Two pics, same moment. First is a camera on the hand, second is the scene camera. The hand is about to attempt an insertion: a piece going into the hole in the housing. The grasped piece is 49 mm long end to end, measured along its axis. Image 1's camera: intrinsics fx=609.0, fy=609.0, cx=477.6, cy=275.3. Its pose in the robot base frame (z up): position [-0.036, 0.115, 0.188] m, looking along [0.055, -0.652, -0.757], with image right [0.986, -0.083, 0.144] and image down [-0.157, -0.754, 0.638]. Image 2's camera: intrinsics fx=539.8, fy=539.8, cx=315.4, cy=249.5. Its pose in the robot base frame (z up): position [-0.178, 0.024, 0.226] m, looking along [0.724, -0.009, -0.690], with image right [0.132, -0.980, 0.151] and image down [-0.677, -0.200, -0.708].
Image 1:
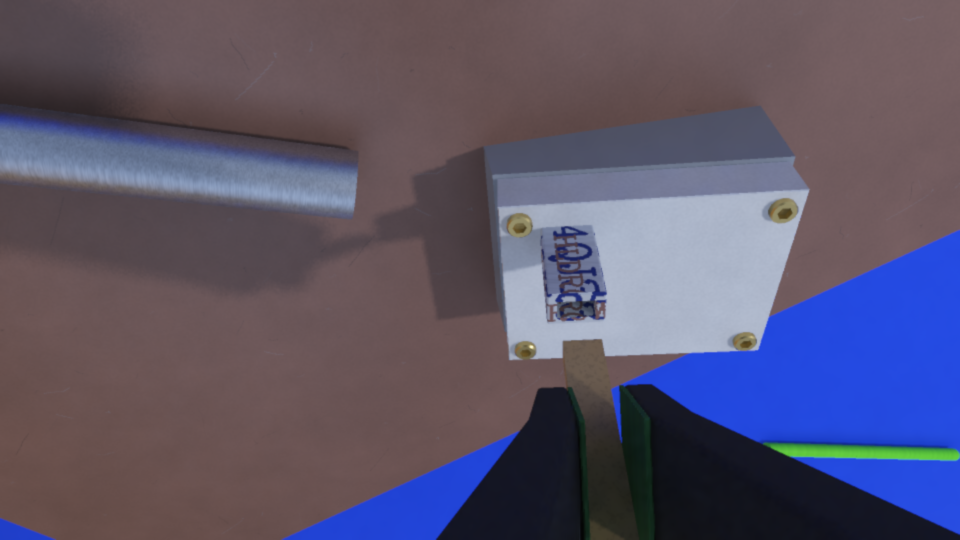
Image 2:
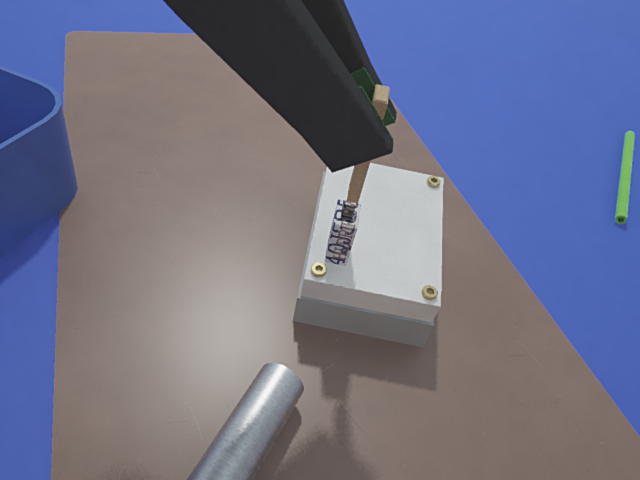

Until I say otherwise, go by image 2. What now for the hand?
It's lined up and straight, so slide it straight in.
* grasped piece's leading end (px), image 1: (581, 345)
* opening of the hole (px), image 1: (576, 309)
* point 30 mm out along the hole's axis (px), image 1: (591, 412)
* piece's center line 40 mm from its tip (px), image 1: (607, 514)
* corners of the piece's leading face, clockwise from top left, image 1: (564, 340), (599, 339), (598, 349), (564, 351)
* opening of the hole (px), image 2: (347, 213)
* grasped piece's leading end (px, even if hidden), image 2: (353, 194)
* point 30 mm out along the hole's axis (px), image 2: (362, 160)
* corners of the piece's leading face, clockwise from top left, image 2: (350, 186), (358, 188), (356, 202), (347, 200)
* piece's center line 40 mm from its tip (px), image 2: (376, 114)
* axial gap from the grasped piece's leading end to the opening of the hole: 11.4 mm
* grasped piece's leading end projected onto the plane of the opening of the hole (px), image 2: (348, 213)
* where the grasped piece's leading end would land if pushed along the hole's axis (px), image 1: (576, 309)
